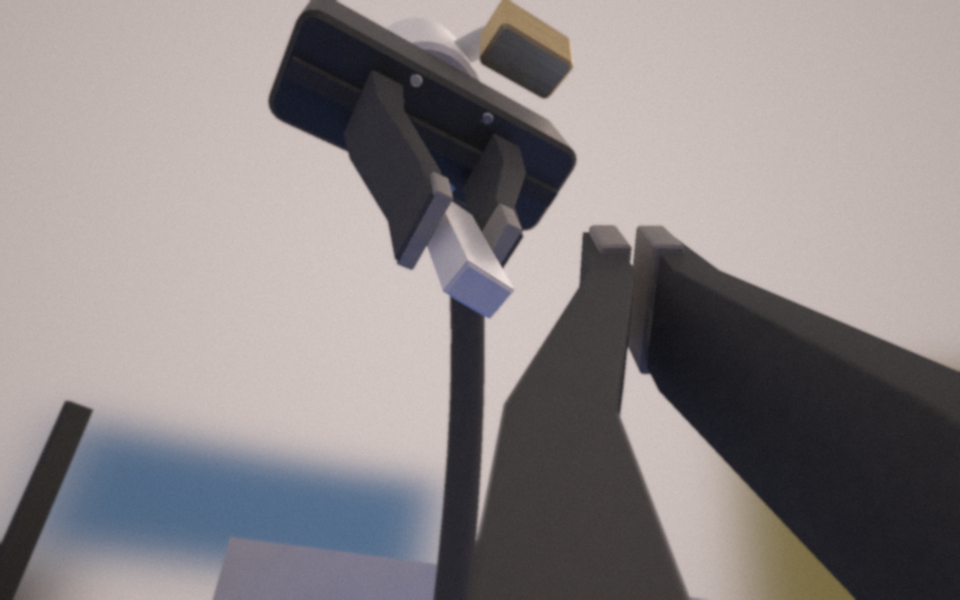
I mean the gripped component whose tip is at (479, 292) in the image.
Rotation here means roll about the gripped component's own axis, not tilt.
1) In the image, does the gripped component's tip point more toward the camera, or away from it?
toward
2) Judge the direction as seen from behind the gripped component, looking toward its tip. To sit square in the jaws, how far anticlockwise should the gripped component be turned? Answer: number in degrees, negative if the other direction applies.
-10
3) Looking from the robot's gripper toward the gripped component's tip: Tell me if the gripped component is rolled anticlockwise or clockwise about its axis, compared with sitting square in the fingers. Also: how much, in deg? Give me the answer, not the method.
anticlockwise, 10°
